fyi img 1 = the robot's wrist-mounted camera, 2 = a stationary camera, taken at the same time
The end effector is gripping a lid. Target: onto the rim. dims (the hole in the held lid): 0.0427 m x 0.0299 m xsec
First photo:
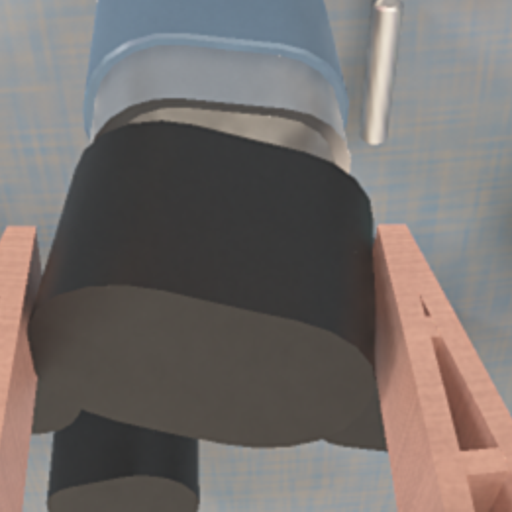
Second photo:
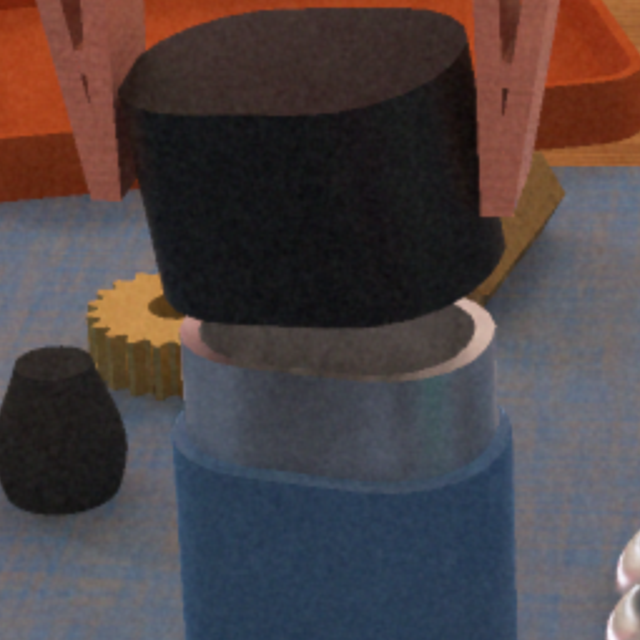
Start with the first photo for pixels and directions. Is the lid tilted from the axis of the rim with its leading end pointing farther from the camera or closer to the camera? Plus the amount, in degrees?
closer, 3°
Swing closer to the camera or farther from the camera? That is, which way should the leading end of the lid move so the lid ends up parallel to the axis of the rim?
farther
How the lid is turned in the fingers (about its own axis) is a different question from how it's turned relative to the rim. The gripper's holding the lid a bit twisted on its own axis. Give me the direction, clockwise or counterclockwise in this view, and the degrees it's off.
Clockwise, 12°
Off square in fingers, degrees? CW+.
+12°
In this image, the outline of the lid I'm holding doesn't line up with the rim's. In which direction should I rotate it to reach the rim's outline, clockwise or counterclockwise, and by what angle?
Counterclockwise, 5°.
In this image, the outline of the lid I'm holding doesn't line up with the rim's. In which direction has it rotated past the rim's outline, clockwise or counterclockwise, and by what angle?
Clockwise, 5°.
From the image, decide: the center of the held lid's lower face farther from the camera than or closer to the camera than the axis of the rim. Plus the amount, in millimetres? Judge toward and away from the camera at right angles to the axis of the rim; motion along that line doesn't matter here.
0 mm
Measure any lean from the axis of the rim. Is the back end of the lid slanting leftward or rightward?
It slants leftward.
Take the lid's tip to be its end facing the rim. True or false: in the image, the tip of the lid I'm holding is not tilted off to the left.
True
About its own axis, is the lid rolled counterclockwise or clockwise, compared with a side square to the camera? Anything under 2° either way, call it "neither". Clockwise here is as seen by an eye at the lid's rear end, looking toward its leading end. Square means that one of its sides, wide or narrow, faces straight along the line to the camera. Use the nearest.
clockwise
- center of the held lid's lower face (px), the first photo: (221, 212)
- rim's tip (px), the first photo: (219, 175)
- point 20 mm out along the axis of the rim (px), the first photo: (224, 267)
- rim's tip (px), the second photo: (336, 327)
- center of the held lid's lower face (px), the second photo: (333, 267)
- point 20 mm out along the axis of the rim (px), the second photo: (330, 188)
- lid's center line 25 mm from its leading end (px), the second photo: (298, 95)
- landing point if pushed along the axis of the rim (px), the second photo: (336, 327)
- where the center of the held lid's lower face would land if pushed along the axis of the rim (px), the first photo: (219, 174)
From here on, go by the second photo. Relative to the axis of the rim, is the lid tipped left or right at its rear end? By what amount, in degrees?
left, 8°
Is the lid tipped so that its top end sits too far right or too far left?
left
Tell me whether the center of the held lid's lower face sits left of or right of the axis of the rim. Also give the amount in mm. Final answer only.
0 mm
